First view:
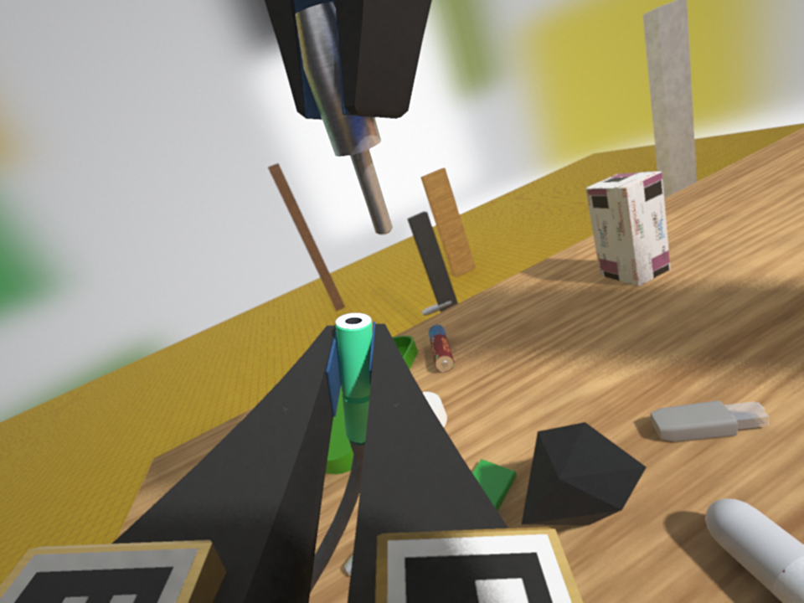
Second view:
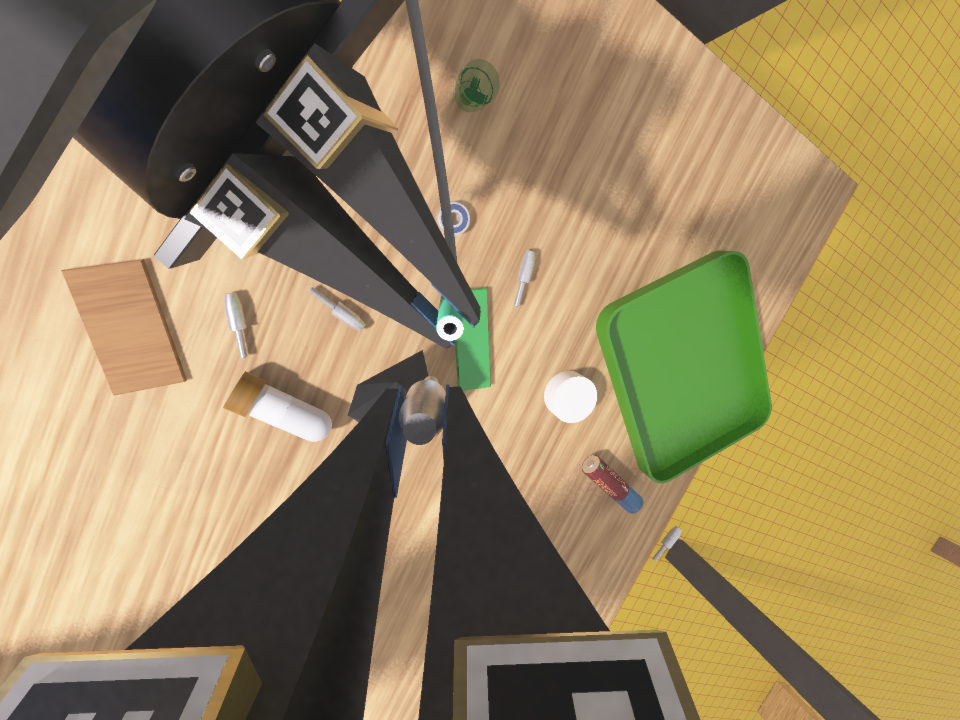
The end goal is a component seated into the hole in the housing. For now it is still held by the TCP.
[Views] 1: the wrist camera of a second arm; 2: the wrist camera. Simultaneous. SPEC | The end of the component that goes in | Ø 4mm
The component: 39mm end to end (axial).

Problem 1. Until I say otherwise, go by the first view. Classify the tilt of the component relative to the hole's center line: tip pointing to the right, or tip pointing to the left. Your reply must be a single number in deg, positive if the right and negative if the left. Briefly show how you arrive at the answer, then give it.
Tip at (384, 231)
30 mm back along its center line: (335, 75)
If it were straight, that would be at (379, 70)
The difference has a component of 45.0 px to the left
At about 5.66 px/mm, that's 45.0 / 5.66 = 8.0 mm
Its tail end leans asin(8.0 / 30) = 15° that way, so its tip points to the right
Answer: 15
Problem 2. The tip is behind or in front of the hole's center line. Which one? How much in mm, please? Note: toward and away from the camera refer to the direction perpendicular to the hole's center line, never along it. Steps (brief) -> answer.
The first view: tip at (384, 231), hole at (353, 320)
The second view: tip at (430, 382), hole at (450, 328)
Let g be the gap along the axis, d the offset away from the first view's camera, and s the offset to the right in the first view
s ≈ 8.0 mm
In the first view it looks 18.8 mm out along the axis: 0.9 g + 0.43 d - 0.02 s = 18.8
In the second view it looks -4.0 mm across the axis (right is positive): 0.8 d - 0.6 s = -4.0
Solving: g = 20.6 mm, d = 1.0 mm
Answer: Behind, 1.0 mm
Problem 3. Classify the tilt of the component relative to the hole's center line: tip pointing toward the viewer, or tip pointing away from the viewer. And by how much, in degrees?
Away, 12°
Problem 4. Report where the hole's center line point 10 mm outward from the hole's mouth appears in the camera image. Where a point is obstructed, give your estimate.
(350, 280)
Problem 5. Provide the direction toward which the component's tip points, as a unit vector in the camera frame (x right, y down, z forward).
[0.25, 0.78, 0.58]
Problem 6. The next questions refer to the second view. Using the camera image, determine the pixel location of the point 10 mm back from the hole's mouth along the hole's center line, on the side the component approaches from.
(448, 343)
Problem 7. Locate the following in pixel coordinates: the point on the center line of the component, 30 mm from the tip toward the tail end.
(423, 414)
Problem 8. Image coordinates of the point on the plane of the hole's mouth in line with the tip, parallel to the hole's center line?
(435, 347)
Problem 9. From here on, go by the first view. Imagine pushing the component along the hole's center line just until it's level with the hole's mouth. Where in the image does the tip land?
(387, 317)
